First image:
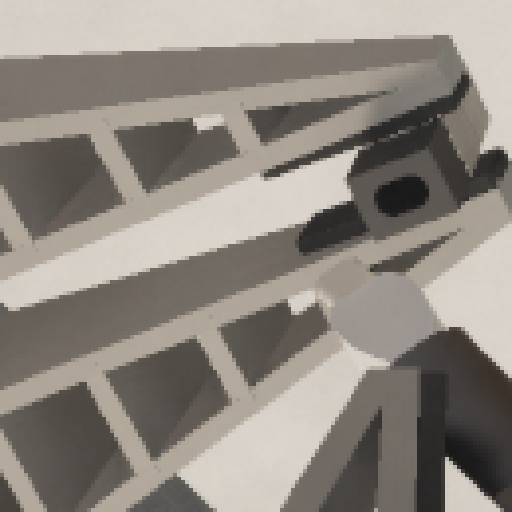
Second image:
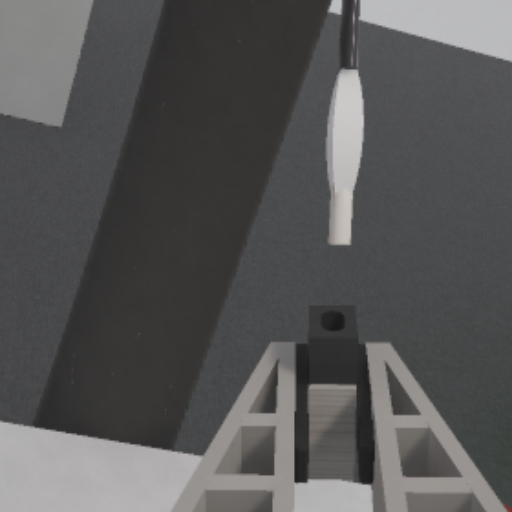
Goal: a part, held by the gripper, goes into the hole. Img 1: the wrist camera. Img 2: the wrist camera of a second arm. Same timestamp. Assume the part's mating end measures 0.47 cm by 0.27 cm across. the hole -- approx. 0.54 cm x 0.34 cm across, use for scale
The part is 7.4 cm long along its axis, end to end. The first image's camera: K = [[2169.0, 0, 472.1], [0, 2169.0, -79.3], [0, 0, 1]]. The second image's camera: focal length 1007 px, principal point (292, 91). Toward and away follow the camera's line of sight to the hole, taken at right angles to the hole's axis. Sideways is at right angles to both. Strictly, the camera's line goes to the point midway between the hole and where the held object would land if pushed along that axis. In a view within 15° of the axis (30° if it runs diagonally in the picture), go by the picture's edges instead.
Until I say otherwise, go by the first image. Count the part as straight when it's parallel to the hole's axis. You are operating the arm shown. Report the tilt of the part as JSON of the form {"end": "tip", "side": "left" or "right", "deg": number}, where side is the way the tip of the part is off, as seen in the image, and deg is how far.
{"end": "tip", "side": "left", "deg": 21}

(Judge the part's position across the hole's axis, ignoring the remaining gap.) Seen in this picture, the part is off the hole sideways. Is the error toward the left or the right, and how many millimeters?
Toward the left, 2.2 mm

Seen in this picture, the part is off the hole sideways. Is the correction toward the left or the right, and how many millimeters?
Toward the right, 2.2 mm

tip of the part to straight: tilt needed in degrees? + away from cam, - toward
-20°

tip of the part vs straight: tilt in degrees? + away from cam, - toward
+20°

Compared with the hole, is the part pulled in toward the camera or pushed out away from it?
Pushed out

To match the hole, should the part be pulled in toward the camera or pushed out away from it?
Pulled in

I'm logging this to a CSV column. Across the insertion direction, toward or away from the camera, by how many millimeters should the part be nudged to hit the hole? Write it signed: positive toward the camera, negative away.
3.0
